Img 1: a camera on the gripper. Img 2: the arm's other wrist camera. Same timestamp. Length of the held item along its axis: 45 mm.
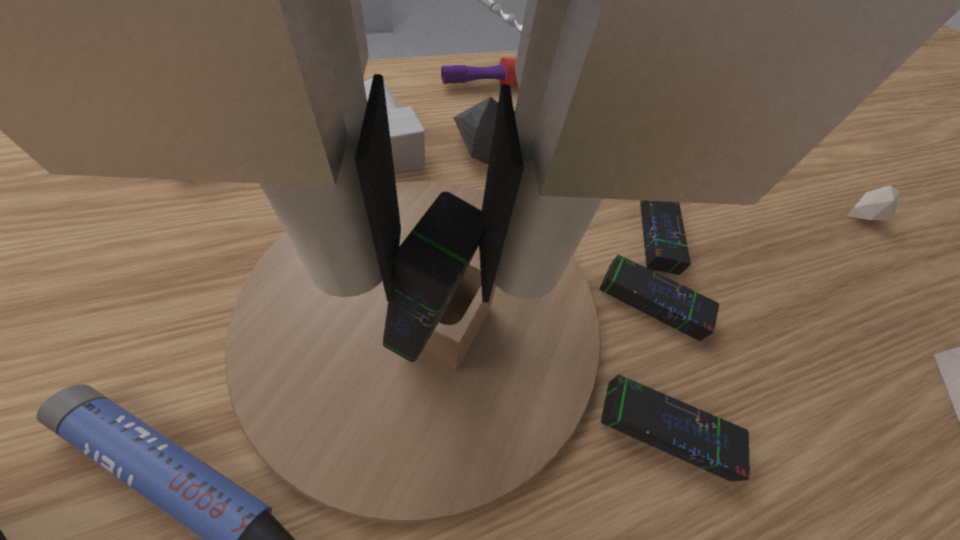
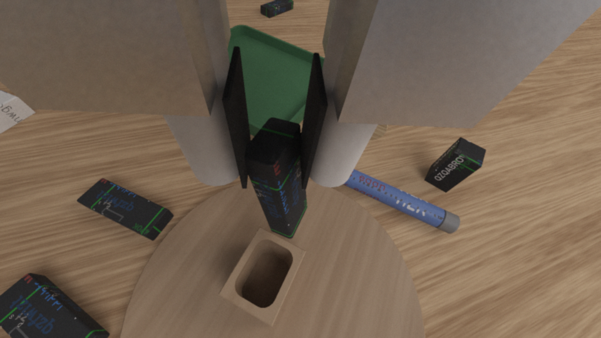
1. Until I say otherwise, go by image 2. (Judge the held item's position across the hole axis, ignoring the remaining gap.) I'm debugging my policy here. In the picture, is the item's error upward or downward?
Upward
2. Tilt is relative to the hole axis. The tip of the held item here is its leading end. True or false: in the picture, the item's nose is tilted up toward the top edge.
False
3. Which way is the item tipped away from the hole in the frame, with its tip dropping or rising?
dropping
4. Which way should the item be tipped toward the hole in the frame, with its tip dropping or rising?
rising
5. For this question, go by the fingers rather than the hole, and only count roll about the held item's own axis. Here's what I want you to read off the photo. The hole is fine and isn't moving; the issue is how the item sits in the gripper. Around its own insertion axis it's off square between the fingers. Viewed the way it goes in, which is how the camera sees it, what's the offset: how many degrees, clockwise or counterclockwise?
28 degrees clockwise
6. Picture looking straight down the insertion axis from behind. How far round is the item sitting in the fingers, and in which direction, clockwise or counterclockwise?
28° clockwise
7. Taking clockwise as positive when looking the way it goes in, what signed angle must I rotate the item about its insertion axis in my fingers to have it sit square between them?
-28°
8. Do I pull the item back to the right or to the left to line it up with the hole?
left
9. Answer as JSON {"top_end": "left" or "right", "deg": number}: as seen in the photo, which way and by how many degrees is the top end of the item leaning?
{"top_end": "left", "deg": 10}
